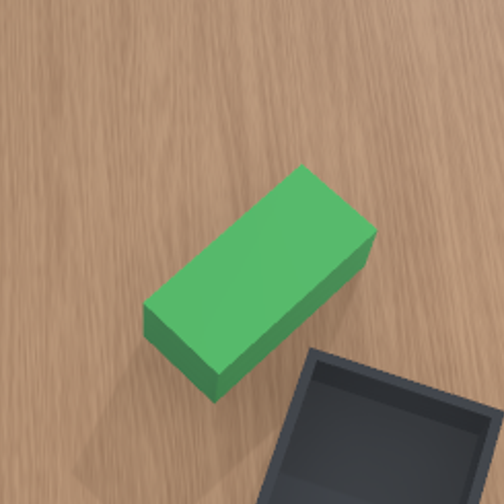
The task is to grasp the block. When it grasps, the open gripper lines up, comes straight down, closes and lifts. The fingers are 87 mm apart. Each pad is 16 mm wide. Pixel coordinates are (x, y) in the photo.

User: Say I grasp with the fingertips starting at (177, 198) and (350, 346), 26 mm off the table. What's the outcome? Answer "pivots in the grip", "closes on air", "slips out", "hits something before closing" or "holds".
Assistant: holds
